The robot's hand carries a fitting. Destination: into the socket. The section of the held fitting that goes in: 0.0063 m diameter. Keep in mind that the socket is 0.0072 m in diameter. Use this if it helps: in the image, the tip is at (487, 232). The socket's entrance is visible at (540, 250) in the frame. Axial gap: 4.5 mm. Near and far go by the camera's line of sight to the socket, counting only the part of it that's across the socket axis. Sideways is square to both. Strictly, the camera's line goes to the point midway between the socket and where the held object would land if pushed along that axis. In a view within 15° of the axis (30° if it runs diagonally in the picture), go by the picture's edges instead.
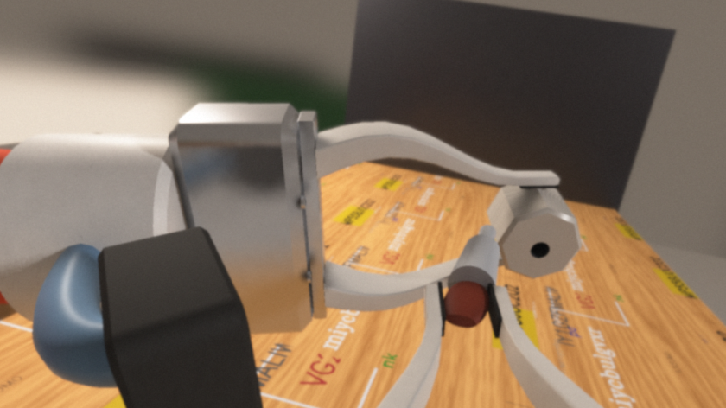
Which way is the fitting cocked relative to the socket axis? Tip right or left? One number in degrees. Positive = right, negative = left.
13.2
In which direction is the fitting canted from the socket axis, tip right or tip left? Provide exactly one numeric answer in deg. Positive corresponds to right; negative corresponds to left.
13.2
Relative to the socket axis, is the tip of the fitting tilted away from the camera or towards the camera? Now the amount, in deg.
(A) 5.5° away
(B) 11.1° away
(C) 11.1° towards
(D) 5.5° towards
B
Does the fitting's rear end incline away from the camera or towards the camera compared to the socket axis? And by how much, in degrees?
Towards, 11.1°
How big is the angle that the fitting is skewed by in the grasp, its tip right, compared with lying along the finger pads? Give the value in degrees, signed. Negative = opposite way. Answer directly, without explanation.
16.7
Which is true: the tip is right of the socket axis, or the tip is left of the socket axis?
Left
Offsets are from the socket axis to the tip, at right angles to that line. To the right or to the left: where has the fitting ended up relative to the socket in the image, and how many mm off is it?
To the left, 15.7 mm
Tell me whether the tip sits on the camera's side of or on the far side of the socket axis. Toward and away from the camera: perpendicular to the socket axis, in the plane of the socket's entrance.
Camera's side
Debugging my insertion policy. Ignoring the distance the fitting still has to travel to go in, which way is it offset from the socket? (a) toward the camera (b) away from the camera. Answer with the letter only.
a
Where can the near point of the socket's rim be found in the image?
(537, 243)
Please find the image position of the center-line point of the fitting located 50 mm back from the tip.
(465, 306)
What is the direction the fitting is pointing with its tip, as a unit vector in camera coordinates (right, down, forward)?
[0.29, -0.41, 0.87]
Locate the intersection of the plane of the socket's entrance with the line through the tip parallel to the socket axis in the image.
(486, 226)
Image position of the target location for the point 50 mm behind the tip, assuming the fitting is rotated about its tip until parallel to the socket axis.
(515, 322)
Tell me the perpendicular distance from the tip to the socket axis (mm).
24.9 mm
